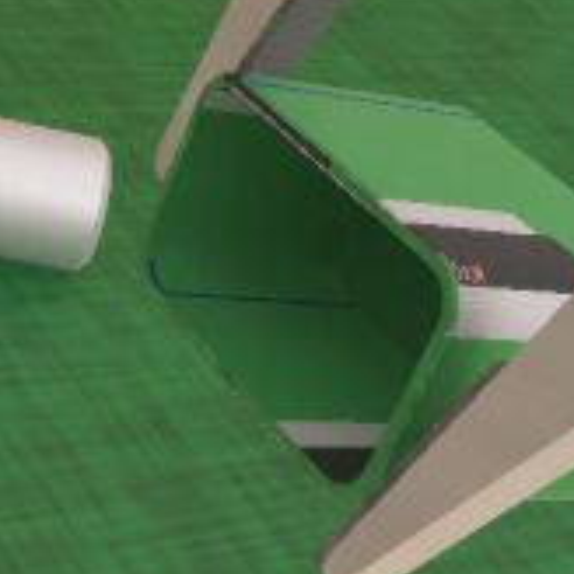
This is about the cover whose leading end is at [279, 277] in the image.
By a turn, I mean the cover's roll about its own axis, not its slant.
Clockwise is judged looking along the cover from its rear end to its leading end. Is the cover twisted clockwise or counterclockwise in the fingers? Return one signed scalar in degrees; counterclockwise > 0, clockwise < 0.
-18
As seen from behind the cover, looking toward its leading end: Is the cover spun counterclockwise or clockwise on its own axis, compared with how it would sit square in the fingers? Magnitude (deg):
clockwise, 18°
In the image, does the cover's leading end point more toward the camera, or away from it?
toward
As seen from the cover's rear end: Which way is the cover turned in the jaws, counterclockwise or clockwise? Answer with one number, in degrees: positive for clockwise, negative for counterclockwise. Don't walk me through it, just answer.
18
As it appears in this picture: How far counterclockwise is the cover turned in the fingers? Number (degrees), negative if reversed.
18
